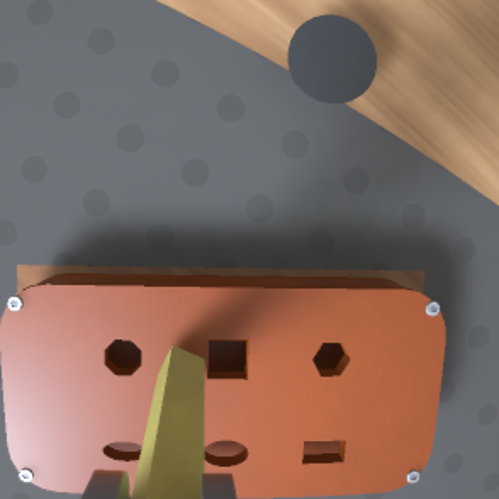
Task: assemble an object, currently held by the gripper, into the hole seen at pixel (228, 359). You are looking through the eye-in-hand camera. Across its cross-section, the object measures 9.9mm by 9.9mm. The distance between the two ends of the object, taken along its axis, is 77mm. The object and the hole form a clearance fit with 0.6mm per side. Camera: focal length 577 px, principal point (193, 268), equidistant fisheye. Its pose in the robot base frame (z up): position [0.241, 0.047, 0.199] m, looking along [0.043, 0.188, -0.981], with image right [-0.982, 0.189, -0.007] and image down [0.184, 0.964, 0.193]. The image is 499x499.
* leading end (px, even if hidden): (181, 366)
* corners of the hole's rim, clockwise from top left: (208, 340), (248, 340), (247, 378), (208, 378)
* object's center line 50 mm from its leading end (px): (171, 451)
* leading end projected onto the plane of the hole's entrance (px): (181, 366)
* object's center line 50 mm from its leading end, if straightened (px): (174, 436)
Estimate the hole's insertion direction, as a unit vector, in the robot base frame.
[0.02, 0.08, -1.00]
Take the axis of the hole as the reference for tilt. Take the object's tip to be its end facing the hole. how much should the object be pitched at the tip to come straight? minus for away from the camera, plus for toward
-4°
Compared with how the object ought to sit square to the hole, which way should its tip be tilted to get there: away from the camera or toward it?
Away from the camera
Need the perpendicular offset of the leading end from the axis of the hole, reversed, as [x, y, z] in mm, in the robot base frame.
[-13.4, 0.7, -0.2]
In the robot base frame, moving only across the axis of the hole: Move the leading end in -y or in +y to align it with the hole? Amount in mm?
+y, 0.7 mm
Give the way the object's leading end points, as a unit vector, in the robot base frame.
[-0.01, 0.01, -1.00]
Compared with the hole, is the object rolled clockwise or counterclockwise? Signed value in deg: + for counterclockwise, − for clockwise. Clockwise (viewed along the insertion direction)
-24
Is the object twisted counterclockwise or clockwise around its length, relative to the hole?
clockwise
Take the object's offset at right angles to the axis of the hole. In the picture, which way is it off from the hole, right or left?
left
